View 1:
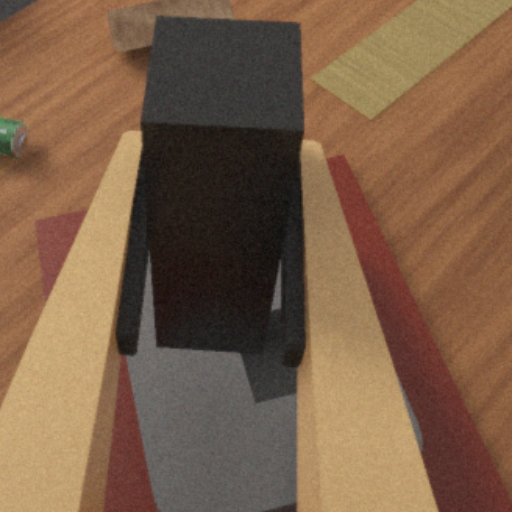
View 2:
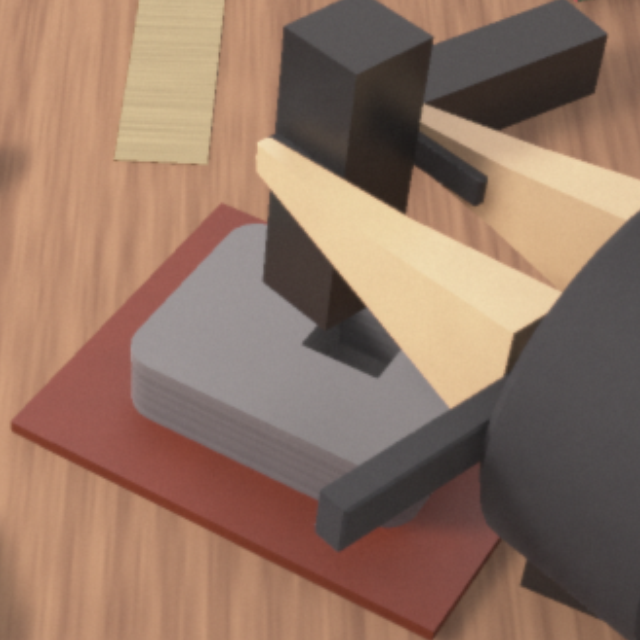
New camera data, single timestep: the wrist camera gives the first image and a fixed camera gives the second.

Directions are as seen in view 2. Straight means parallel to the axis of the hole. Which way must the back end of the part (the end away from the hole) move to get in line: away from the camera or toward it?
Toward it

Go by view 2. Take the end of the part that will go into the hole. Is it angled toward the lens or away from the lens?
Toward the lens

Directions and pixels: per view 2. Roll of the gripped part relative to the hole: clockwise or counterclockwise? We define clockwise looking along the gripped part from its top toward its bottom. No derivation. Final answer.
Clockwise

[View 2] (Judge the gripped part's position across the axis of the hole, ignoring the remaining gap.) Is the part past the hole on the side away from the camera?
No

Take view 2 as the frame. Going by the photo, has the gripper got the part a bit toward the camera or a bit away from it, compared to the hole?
A bit toward the camera, 12.9 mm.
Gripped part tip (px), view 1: (212, 303)
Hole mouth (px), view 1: (285, 349)
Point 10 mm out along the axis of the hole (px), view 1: (289, 328)
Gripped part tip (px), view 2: (327, 287)
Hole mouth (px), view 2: (360, 335)
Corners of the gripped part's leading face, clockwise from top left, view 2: (262, 282), (330, 245), (393, 292), (325, 331)
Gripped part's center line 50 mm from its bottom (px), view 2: (354, 69)
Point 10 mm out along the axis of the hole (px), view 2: (364, 300)
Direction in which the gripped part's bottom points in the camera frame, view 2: [-0.01, 0.65, 0.76]
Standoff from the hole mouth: 0.0248 m
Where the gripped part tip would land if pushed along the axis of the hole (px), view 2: (319, 375)
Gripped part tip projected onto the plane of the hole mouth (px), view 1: (213, 360)

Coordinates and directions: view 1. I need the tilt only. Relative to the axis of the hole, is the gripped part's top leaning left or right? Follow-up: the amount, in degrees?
Right, 2°

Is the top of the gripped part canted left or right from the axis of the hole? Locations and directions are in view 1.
Right

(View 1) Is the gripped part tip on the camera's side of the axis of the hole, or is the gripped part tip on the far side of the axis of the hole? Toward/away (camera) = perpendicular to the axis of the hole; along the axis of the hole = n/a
Camera's side

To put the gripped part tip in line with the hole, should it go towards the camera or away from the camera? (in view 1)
Away
